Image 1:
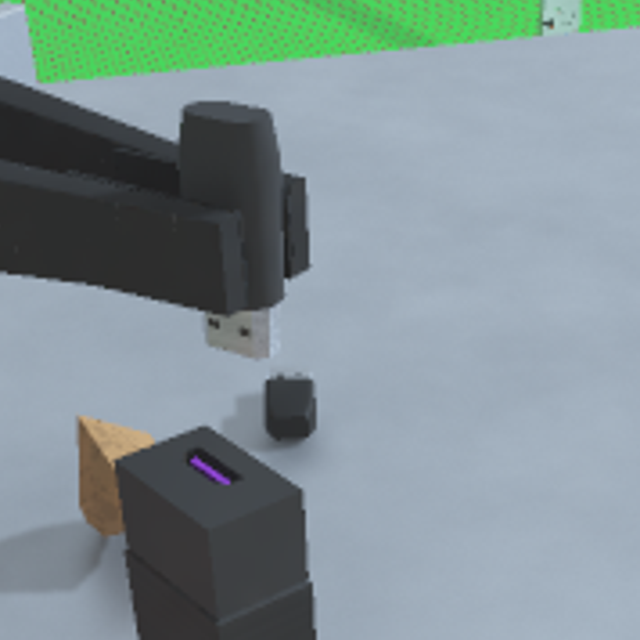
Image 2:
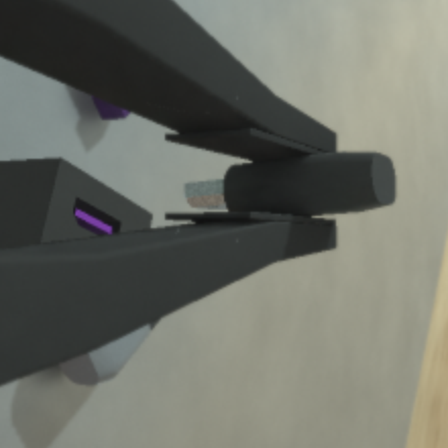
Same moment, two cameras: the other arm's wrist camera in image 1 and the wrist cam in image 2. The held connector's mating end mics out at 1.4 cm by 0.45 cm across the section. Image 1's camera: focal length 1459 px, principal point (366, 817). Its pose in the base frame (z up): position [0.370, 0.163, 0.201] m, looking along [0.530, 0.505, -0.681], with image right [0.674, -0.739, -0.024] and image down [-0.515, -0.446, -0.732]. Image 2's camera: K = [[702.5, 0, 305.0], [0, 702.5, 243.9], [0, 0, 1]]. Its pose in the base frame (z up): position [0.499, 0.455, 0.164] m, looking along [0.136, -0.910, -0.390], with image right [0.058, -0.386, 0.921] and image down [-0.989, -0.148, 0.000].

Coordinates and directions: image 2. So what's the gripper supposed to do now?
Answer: Swing the held connector's rear end 4 deg down in the image, pivoting on its tip. Roll it 18 deg clockwise, as seen from its rear end. Move the held connector 4 mm down in the image and 6 mm towards the camera. Then slide it straight in.
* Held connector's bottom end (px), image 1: (238, 348)
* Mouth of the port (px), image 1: (209, 466)
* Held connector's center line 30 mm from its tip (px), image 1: (229, 159)
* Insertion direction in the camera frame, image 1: [0.02, 0.73, 0.68]
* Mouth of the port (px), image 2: (97, 221)
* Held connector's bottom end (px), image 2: (203, 197)
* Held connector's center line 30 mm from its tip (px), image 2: (347, 182)
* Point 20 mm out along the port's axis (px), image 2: (182, 220)
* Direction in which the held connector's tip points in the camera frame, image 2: [-0.92, 0.06, 0.39]
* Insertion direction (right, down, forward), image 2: [-0.92, 0.00, 0.39]
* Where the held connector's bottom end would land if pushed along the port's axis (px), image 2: (114, 200)
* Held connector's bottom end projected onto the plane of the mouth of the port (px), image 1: (248, 463)
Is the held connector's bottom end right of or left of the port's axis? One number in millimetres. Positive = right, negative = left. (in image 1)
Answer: +7
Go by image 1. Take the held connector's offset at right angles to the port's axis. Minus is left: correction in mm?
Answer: -7 mm
